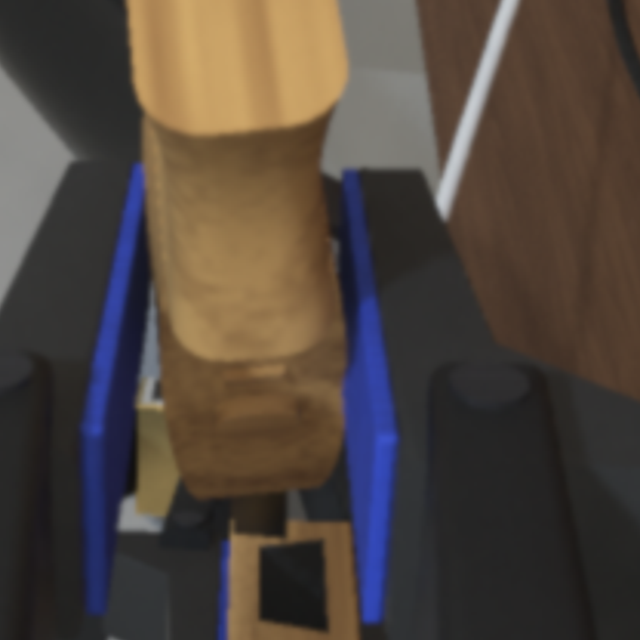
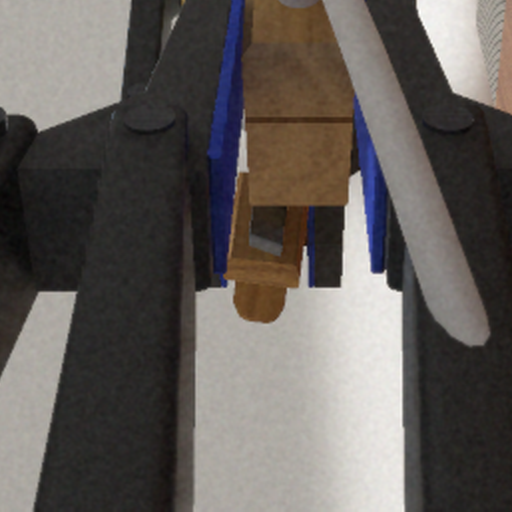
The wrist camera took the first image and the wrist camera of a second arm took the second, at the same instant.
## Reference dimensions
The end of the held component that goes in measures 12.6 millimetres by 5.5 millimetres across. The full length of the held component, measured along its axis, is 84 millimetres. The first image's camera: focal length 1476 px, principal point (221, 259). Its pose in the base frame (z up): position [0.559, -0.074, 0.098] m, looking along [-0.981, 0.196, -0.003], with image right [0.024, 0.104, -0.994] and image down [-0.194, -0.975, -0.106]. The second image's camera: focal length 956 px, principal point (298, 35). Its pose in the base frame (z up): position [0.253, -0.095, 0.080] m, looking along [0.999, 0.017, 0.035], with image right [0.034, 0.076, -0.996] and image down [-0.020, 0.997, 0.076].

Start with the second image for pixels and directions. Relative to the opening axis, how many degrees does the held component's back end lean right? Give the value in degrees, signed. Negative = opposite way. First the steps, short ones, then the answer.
Tip at (270, 204)
50 mm back along its center line: (267, 240)
If it were straight, that would be at (275, 364)
The difference has a component of 7.7 px left
At about 5.01 px/mm, that's 7.7 / 5.01 = 1.5 mm
Its back end leans asin(1.5 / 50) = 2° that way, so its tip points right
Final answer: -2
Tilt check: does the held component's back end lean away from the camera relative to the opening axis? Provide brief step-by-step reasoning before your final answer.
Tip at (270, 204)
50 mm back along its center line: (267, 240)
If it were straight, that would be at (275, 364)
The difference has a component of 106.6 px away from the camera
At about 4.39 px/mm, that's 106.6 / 4.39 = 24.3 mm
Its back end leans asin(24.3 / 50) = 29° that way, so its tip points toward the camera
Final answer: yes
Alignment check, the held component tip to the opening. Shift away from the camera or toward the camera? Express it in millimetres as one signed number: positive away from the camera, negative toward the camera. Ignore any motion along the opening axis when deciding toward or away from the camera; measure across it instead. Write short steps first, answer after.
Tip at (270, 204), opening at (298, 149)
Gap along the axis ≈ 12.7 mm
Pushed straight in, it lands at (268, 151)
Its miss has a component of 1.1 px toward the camera
Scale that way ≈ 5.12 px/mm
Offset = 1.1 / 5.12 = 0.2 mm
Final answer: +0.2
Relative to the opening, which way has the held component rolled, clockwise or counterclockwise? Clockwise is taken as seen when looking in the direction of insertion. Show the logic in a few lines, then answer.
Across its tip, its midline runs from (254, 201) to (287, 206)
Matched to the opening, that would run from (253, 203) to (287, 204)
So it's rolled about 6° counterclockwise
Final answer: counterclockwise
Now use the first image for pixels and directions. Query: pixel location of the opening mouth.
(292, 583)
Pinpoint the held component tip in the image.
(254, 487)
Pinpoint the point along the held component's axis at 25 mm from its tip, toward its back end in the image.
(248, 380)
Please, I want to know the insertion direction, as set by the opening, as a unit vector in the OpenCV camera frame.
[-0.01, 0.87, 0.50]
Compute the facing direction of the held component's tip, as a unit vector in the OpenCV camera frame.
[0.04, 0.52, 0.86]
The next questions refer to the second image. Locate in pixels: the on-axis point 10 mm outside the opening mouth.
(298, 191)
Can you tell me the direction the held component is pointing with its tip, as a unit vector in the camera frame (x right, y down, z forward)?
[0.04, -0.32, -0.95]
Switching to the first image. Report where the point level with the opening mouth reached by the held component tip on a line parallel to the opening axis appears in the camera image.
(251, 579)
